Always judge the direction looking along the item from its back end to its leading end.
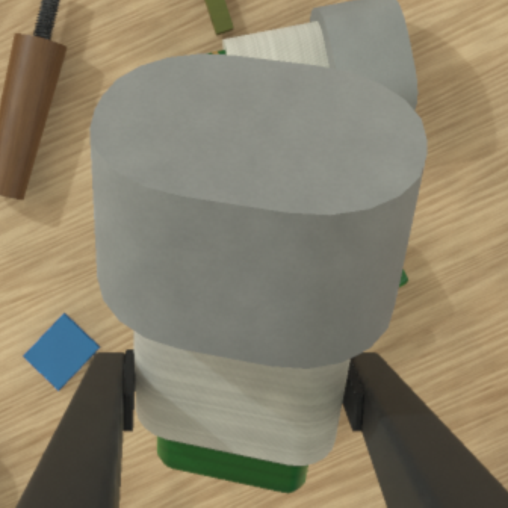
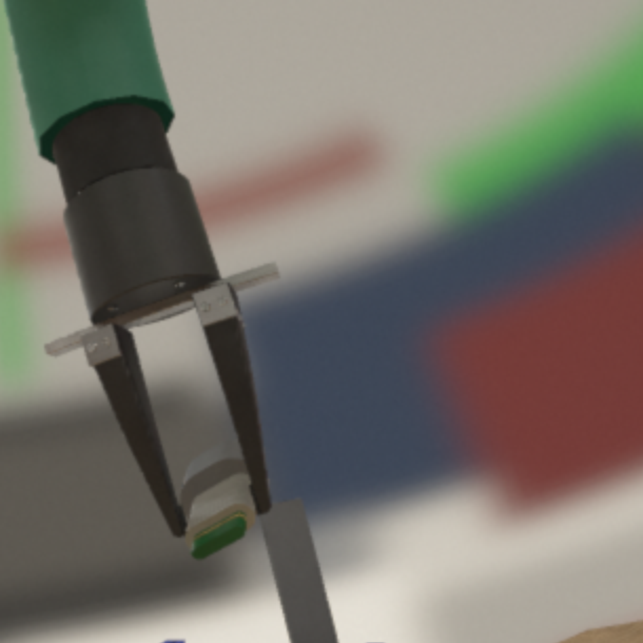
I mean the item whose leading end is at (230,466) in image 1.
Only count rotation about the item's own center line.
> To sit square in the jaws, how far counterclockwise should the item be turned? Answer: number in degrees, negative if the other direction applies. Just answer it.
14

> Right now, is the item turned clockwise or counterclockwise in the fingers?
clockwise
